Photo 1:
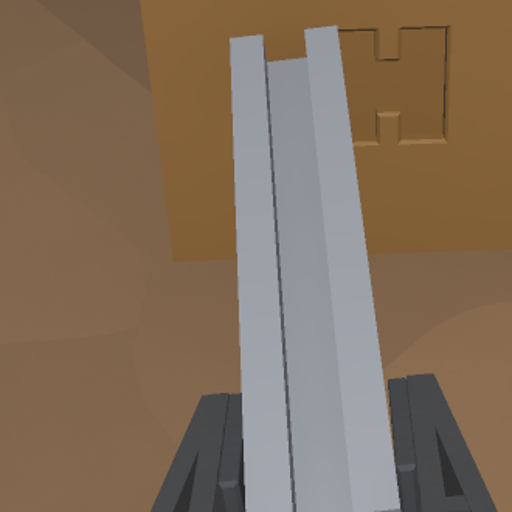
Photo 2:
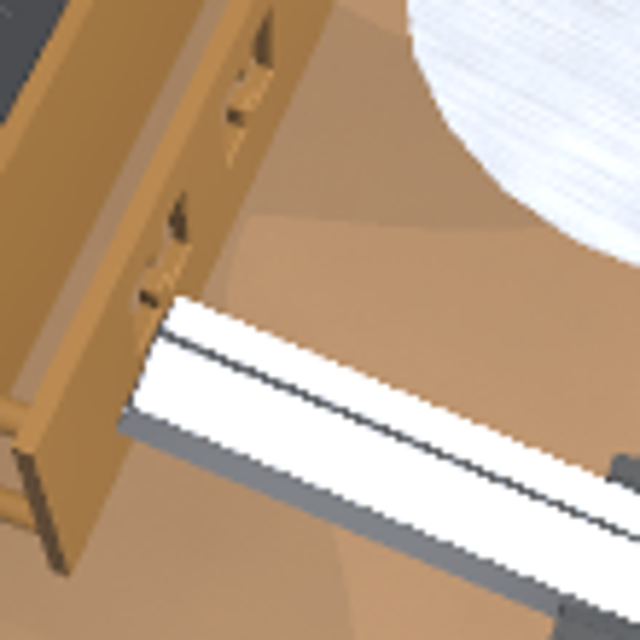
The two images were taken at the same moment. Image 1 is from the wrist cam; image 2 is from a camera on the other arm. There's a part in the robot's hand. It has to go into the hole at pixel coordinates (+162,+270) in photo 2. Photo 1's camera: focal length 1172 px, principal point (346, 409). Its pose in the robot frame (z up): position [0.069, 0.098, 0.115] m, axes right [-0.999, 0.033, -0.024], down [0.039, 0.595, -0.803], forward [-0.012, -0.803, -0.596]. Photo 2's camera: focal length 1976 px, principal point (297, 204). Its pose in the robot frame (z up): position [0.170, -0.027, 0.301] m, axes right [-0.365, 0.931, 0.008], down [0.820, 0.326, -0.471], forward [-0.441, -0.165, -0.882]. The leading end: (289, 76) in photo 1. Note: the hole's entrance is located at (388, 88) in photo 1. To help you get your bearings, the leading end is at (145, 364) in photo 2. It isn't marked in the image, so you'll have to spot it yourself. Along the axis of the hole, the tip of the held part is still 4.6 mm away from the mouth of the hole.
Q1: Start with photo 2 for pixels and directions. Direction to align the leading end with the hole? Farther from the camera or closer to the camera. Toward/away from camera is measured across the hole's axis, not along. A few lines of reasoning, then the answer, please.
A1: Photo 2: leading end at (145, 364), hole at (162, 270)
Photo 1: leading end at (289, 76), hole at (388, 88)
Let g be the gap along the axis, d the offset away from photo 2's camera, and s the offset downward in photo 2
s ≈ 13.4 mm
In photo 2 it looks 2.3 mm out along the axis: 0.98 g + 0.22 d - 0.01 s = 2.3
In photo 1 it looks -4.6 mm out along the axis: 0.37 g + 0.91 d + 0.21 s = -4.6
Solving: g = 4.7 mm, d = -10.1 mm
Answer: farther
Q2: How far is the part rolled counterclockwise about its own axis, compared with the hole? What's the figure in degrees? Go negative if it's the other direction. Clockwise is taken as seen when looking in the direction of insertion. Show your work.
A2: Across its leading end, its midline runs from (123, 418) to (167, 311)
Matched to the hole, that would run from (123, 417) to (166, 313)
So it's rolled about 4° counterclockwise
Answer: 4
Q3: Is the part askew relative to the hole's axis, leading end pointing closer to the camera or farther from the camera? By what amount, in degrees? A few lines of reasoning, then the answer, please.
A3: If it were straight, the part would be seen about 78° from end-on
It's seen about 93° from end-on
Its back end leans 93 - 78 = 15° farther from the camera, so its leading end points closer to the camera
Answer: closer, 15°
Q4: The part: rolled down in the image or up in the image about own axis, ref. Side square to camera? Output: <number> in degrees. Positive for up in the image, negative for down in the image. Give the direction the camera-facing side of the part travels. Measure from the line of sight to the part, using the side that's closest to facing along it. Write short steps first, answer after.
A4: Across its leading end, its midline runs from (123, 418) to (167, 311)
Square to the camera, that would run from (121, 419) to (169, 309)
So it's rolled about 16° up in the image
Answer: 16
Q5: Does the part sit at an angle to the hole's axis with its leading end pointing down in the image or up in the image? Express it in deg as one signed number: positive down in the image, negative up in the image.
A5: -3
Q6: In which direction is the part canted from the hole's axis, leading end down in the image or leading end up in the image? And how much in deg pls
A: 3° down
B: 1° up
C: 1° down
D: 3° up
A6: D
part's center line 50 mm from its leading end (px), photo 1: (308, 302)
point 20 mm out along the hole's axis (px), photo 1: (396, 137)
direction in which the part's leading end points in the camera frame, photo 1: [-0.08, -0.78, 0.62]
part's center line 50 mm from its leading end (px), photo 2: (468, 503)
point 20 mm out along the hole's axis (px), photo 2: (290, 316)
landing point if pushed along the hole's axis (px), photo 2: (115, 353)
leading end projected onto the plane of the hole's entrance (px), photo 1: (290, 66)
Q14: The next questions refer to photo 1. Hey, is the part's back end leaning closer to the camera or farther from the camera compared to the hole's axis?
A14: farther
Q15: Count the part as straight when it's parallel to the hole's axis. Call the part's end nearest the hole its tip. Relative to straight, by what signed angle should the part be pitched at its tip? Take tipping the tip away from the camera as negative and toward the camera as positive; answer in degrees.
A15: -15°
